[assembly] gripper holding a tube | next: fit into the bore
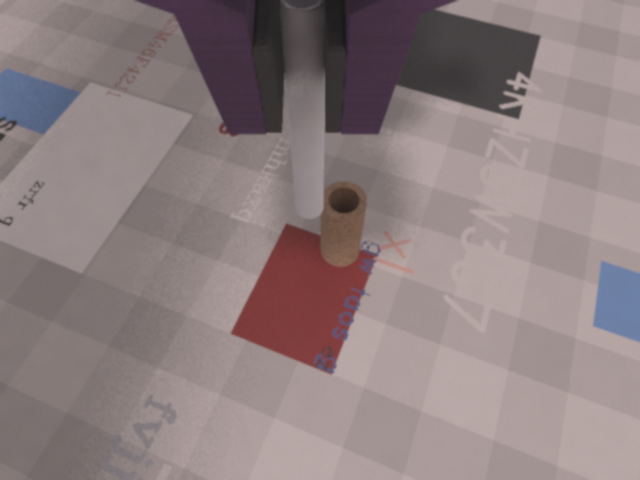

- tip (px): (309, 207)
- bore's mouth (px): (343, 200)
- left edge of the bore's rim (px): (328, 199)
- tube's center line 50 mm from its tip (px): (303, 30)
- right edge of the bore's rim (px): (359, 200)
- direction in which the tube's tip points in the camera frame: [0.00, 0.48, 0.88]
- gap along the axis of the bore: 11 mm
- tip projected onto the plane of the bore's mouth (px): (310, 228)

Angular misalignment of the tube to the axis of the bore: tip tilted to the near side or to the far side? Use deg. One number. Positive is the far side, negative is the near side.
0

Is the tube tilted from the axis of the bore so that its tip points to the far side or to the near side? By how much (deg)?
0 degrees

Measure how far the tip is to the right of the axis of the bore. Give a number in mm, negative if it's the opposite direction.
-9

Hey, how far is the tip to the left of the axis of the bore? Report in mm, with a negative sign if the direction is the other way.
9

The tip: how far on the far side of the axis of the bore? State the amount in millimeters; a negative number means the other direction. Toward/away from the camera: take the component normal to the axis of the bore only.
-9
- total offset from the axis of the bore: 13 mm
